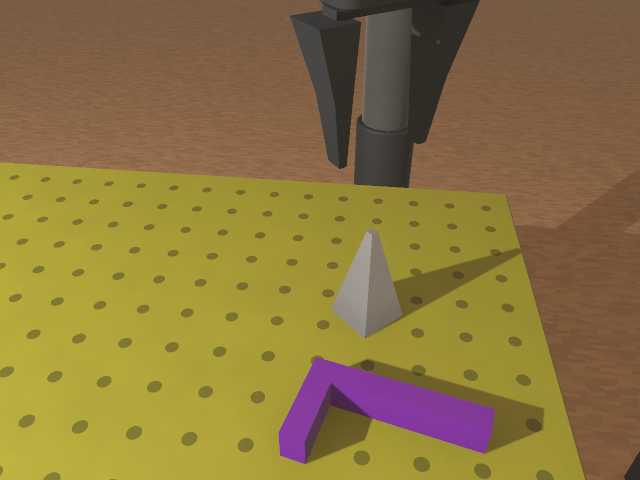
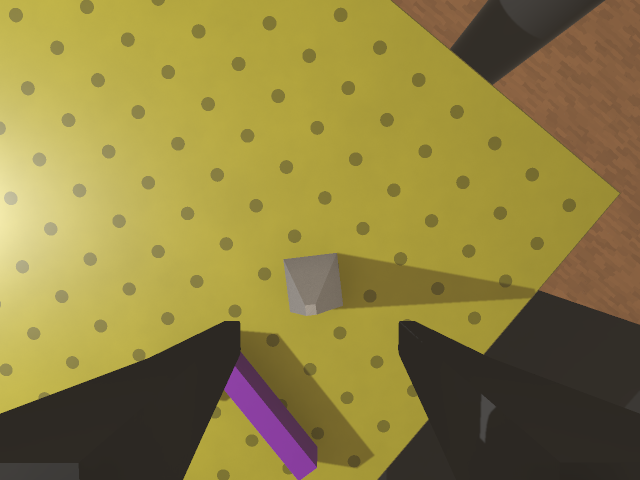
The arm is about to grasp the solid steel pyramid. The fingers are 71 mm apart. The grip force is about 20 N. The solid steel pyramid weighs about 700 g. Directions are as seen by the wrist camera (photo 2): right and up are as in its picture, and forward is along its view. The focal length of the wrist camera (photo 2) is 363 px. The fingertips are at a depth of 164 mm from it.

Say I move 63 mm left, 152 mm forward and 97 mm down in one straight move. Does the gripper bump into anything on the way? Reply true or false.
false
